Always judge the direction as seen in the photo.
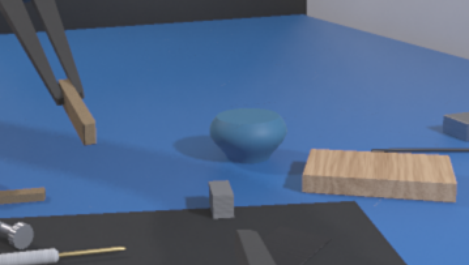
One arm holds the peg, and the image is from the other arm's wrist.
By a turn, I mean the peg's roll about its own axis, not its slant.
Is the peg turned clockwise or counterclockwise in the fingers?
Clockwise
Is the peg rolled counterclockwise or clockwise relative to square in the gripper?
Clockwise
